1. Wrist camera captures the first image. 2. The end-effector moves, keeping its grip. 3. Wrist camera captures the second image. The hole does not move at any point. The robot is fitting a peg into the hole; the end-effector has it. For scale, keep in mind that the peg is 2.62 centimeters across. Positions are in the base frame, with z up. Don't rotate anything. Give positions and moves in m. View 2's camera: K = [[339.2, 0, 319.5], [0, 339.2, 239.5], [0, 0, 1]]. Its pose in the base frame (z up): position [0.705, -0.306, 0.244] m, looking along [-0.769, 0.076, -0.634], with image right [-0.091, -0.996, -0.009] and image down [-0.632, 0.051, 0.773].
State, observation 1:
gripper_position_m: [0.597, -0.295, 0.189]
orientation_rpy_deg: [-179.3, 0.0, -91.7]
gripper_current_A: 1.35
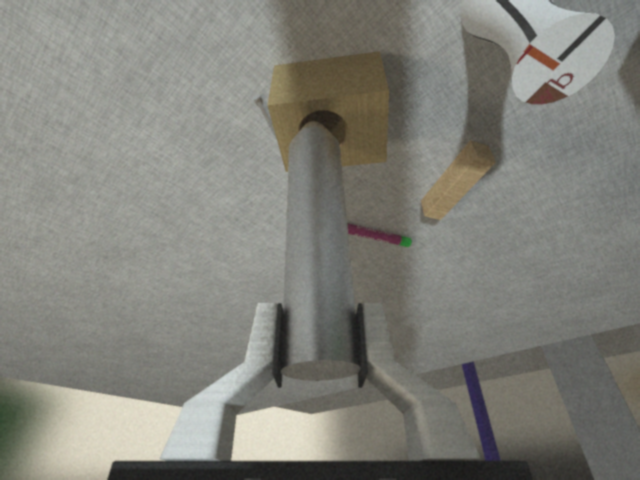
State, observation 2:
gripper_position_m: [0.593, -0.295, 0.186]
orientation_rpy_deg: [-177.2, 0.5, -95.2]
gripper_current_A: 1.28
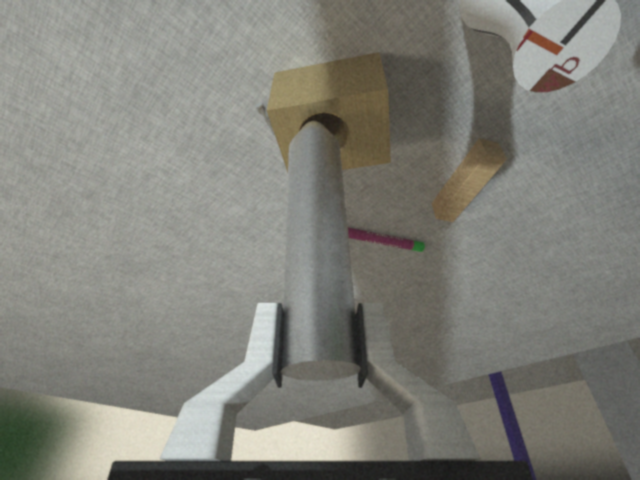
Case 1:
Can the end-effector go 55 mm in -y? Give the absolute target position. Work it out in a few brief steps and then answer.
Now at [0.593, -0.295, 0.186]
Move by [0.000, -0.055, 0.000]
x: 0.593 + 0.000 = 0.593
y: -0.295 - 0.055 = -0.350
z: 0.186 + 0.000 = 0.186
Answer: [0.593, -0.350, 0.186]

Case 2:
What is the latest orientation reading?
[-177.2, 0.5, -95.2]

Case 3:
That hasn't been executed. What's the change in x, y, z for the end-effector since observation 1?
[-0.004, 0.000, -0.003]
